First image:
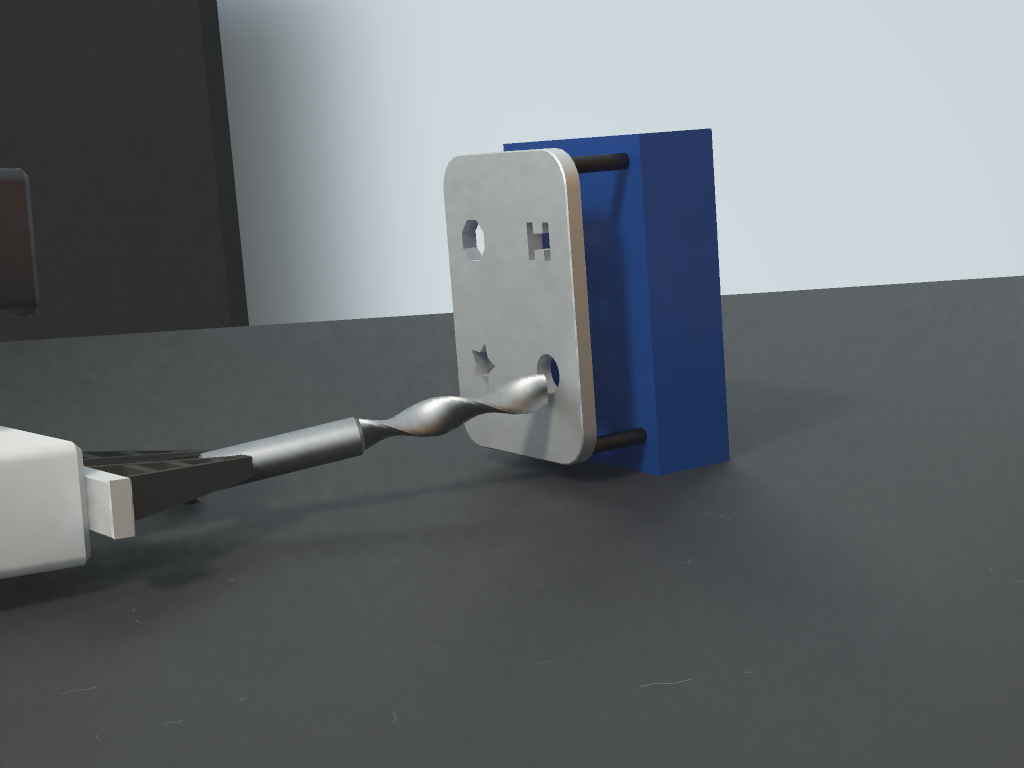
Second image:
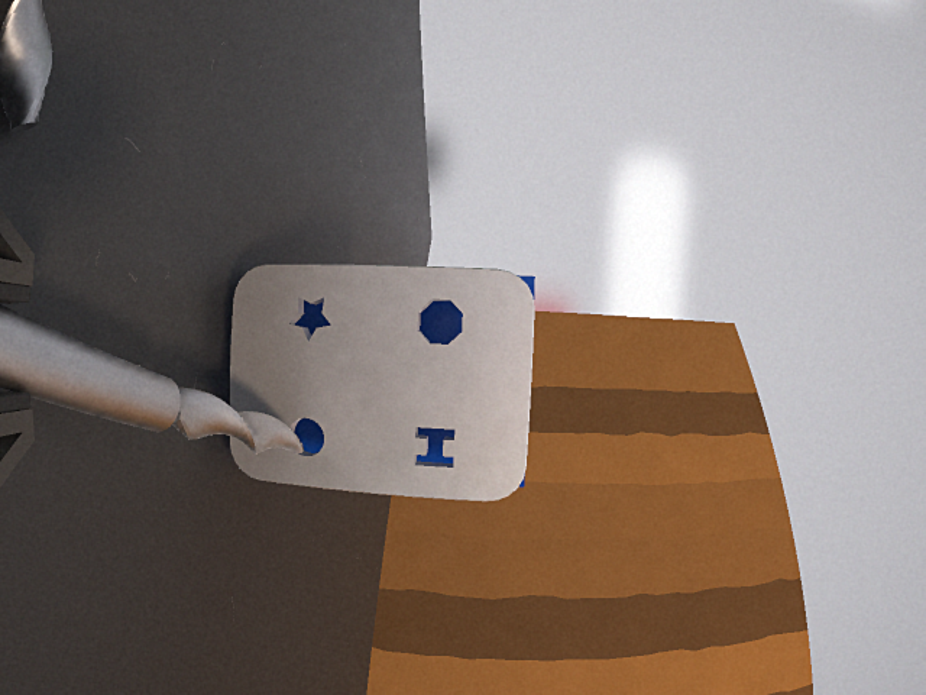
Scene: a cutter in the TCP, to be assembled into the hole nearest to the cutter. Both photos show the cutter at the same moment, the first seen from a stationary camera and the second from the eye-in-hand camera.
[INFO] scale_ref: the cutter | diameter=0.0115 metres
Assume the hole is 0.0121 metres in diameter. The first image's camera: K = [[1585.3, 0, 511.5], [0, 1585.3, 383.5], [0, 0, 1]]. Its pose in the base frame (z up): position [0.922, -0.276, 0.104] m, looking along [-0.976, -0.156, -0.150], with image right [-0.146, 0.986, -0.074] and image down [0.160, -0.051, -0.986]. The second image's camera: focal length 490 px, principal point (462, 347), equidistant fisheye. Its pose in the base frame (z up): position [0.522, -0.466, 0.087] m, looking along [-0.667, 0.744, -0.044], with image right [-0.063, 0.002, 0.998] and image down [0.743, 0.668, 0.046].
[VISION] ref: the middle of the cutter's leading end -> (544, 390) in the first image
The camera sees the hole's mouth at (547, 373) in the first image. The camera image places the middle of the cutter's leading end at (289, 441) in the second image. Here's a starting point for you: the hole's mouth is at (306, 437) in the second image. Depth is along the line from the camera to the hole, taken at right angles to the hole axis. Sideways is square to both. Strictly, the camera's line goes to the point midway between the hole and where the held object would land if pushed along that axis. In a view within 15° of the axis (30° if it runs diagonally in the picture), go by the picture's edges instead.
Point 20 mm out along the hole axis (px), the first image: (492, 383)
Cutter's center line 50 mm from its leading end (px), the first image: (386, 428)
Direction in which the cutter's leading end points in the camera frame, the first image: [0.94, -0.23, 0.25]
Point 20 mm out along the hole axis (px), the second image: (280, 449)
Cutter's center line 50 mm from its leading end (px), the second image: (186, 412)
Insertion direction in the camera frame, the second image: [0.04, 0.00, 1.00]
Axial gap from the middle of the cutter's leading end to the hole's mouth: 2.5 mm
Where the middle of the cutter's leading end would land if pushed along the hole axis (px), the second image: (292, 440)
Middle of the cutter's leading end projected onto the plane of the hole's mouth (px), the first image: (551, 388)
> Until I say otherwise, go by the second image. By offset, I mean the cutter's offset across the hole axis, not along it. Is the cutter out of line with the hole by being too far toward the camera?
No
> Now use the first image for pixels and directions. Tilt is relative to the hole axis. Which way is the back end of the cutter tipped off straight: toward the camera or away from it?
The back end is tipped away from the camera.
